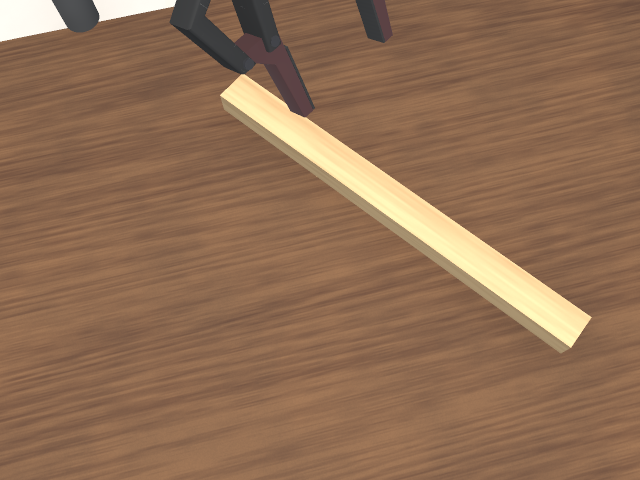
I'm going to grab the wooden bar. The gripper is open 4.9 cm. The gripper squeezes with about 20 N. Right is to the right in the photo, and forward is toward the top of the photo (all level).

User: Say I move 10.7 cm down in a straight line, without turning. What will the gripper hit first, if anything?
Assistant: The table
